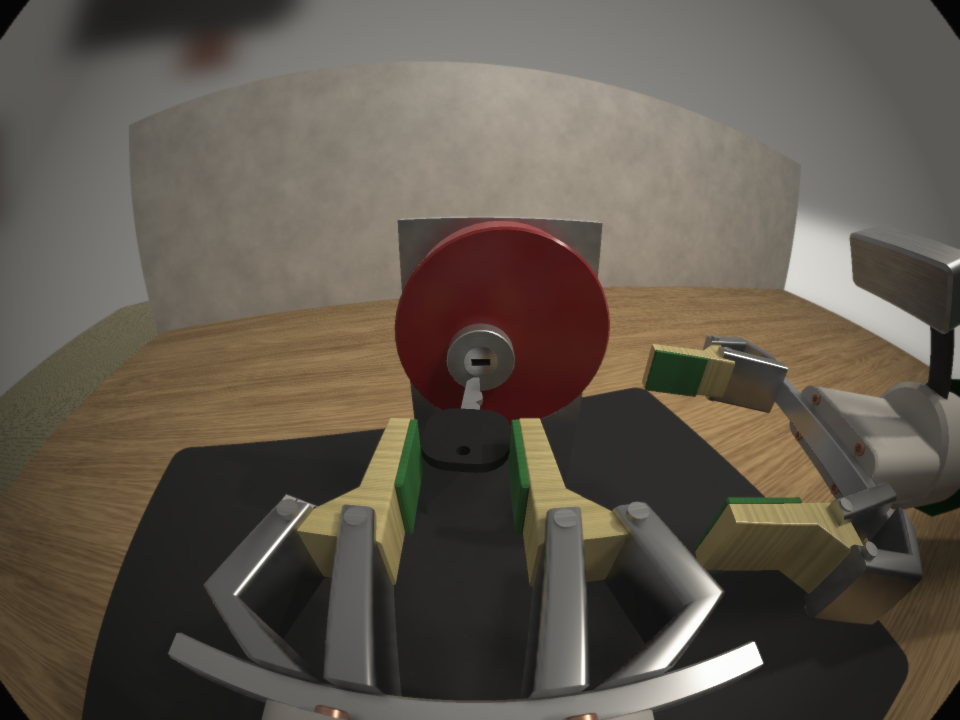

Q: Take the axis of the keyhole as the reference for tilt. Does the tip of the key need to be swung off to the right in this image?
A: No.

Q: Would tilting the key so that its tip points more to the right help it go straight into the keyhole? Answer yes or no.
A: no

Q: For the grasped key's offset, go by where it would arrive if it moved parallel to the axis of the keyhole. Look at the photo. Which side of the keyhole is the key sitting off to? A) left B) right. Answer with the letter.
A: A

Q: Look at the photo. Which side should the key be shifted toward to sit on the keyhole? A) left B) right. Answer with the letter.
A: B

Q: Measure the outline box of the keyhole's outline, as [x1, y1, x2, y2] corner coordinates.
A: [471, 358, 490, 365]

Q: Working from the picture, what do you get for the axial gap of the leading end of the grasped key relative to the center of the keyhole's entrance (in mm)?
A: 2 mm

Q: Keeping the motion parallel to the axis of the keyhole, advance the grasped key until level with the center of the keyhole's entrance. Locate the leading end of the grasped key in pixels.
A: [476, 377]

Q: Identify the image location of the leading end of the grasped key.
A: [476, 380]

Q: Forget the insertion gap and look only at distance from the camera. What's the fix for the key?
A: Move it toward the camera.

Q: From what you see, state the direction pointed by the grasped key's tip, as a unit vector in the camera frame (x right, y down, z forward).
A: [0.08, -0.45, 0.89]

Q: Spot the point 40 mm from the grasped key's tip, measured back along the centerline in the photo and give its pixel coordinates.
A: [464, 450]

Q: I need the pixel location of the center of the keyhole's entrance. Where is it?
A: [480, 362]

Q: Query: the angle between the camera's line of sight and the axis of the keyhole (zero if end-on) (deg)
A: 27.0°

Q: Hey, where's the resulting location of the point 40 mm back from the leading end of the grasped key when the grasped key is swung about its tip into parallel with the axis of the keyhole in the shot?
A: [476, 450]

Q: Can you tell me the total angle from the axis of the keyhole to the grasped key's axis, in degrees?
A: 5.1°
